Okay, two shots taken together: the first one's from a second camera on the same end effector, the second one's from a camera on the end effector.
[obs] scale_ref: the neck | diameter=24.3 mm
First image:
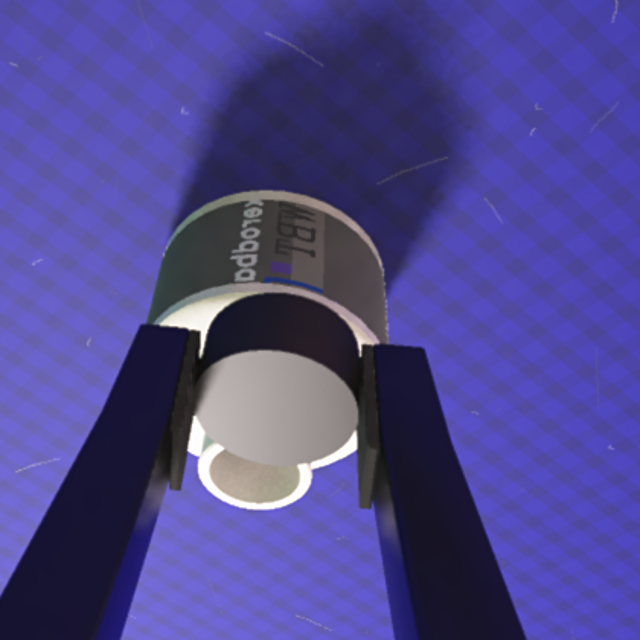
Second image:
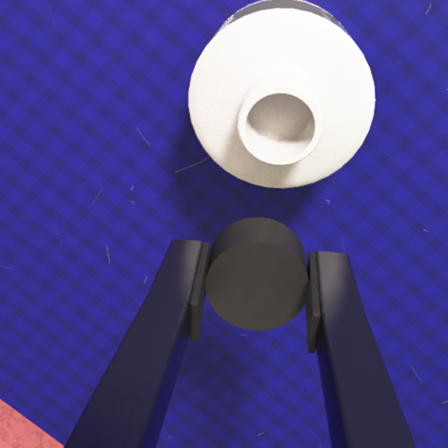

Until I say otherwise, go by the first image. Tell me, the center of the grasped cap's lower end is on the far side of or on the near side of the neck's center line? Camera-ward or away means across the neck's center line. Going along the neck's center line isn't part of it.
Near side

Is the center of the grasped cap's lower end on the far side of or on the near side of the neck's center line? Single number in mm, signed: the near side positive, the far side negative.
41

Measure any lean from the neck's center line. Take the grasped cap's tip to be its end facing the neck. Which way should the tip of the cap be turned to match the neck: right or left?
Left

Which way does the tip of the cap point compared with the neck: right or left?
Right

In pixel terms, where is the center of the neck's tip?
(254, 474)

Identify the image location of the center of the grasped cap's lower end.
(281, 349)

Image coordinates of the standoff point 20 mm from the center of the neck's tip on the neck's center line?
(246, 560)

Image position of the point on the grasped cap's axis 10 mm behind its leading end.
(276, 390)

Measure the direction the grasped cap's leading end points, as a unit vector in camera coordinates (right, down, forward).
[0.13, -0.53, 0.83]

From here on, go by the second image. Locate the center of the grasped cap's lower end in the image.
(257, 259)

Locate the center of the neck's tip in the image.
(280, 126)

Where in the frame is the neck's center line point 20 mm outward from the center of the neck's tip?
(280, 151)

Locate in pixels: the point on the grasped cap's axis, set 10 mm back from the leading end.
(257, 278)

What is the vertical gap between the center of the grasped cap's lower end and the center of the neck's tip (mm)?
4

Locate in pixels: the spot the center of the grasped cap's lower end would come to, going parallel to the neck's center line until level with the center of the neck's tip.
(257, 252)

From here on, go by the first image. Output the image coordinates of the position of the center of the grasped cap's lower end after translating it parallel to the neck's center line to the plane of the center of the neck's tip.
(282, 335)
